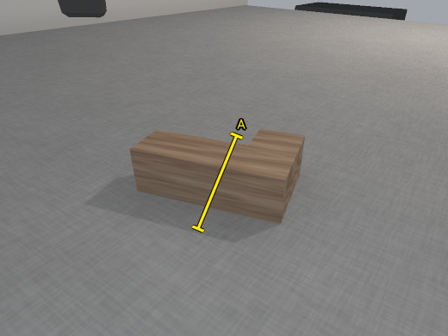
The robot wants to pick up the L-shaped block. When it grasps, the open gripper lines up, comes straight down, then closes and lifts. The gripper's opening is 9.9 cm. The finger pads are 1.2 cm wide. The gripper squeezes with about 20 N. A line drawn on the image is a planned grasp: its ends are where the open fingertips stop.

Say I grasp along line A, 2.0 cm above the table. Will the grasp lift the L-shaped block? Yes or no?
Yes
